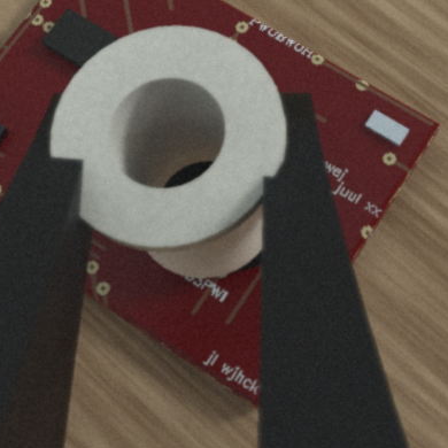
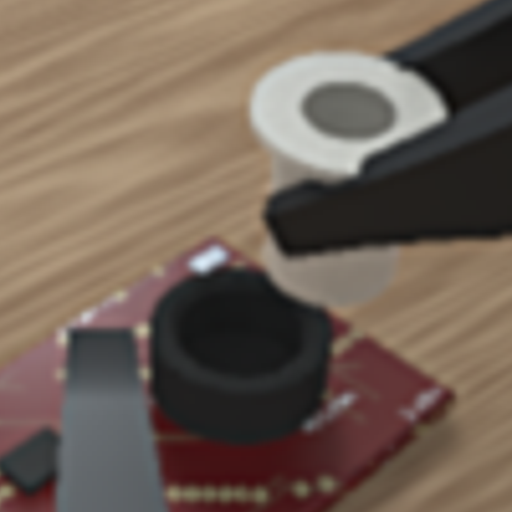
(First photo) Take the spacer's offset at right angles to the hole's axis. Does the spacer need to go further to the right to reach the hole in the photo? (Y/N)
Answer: Y
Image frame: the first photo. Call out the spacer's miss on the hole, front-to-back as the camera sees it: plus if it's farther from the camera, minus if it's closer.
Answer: -11 mm
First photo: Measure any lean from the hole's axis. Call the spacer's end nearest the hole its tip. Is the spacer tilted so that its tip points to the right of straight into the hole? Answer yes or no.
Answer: yes
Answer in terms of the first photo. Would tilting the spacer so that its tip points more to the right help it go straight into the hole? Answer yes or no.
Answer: no
